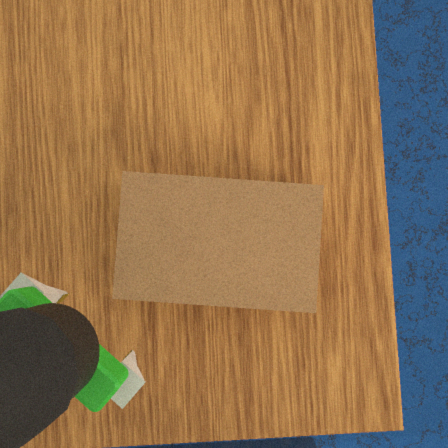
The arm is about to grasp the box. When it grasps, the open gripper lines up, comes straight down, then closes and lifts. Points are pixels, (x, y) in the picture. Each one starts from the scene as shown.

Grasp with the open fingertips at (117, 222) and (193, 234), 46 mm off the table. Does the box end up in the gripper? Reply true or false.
false

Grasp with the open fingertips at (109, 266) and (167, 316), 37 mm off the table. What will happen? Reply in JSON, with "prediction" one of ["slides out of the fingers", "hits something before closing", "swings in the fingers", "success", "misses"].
{"prediction": "slides out of the fingers"}
